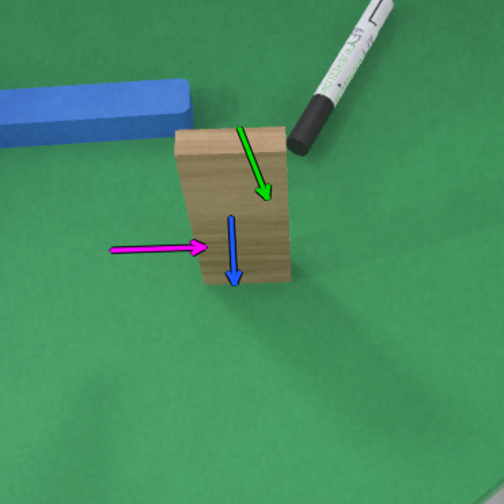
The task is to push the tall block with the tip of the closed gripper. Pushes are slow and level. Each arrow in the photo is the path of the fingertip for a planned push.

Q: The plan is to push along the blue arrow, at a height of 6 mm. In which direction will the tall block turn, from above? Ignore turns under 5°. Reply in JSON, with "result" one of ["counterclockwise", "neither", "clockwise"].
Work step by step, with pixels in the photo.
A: The push goes from (231, 217) to (234, 283).
In the photo, it goes mostly down.
The center of mass is at (240, 214). Projected to the push's height, it's at (247, 267).
The push's line passes left of the center of mass.
Pushing down, left of the center of mass, turns it counterclockwise.
Answer: {"result": "counterclockwise"}
